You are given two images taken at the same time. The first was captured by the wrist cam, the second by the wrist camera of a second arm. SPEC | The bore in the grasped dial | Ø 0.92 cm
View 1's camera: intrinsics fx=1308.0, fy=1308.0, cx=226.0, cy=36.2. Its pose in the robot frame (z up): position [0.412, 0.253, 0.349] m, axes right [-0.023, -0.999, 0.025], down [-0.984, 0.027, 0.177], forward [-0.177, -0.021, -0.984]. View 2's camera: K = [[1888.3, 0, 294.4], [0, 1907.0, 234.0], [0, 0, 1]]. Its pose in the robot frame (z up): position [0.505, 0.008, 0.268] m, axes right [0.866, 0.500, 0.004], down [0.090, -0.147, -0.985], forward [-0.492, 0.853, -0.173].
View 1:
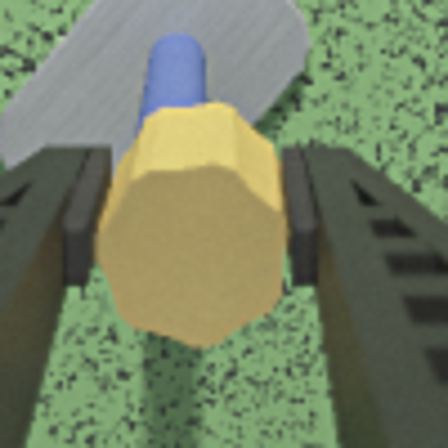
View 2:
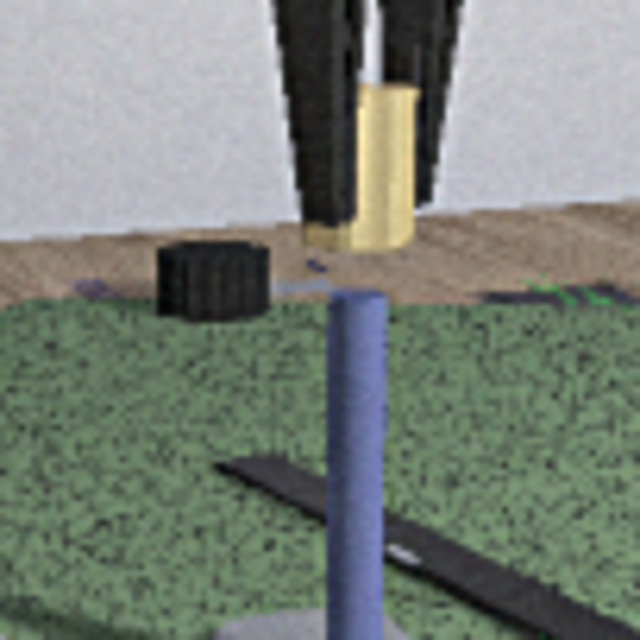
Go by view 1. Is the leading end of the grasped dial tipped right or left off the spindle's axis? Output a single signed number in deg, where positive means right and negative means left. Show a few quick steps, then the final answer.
Leading end at [198, 178]
20 mm back along its center line: [194, 243]
If it were straight, that would be at [199, 242]
The difference has a component of 5.6 px left
At about 11.22 px/mm, that's 5.6 / 11.22 = 0.5 mm
Its tail end leans asin(0.5 / 20) = 1° that way, so its leading end points right
Answer: 1

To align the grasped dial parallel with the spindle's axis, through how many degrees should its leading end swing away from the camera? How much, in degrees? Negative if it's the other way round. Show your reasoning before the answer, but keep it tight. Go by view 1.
If it were straight, the grasped dial would be seen about 16° from end-on
It's seen about 17° from end-on
Its tail end leans 17 - 16 = 1° away from the camera, so its leading end points toward the camera
Answer: 1

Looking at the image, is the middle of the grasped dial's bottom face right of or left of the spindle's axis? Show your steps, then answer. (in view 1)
Leading end at [198, 178], spindle at [170, 169]
Gap along the axis ≈ 8.4 mm
Pushed straight on, it lands at [198, 157]
Its miss has a component of 27.7 px right
Scale that way ≈ 9.05 px/mm
Offset = 27.7 / 9.05 = 3.1 mm
Answer: Right
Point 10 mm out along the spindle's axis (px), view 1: [168, 196]
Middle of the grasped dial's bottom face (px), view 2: [355, 242]
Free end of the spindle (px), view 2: [357, 293]
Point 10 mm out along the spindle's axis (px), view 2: [357, 228]
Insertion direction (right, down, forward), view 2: [0.00, 0.98, 0.17]
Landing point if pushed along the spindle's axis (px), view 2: [354, 298]

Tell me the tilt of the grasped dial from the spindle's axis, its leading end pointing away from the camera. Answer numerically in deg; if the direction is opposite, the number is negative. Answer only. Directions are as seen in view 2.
-1
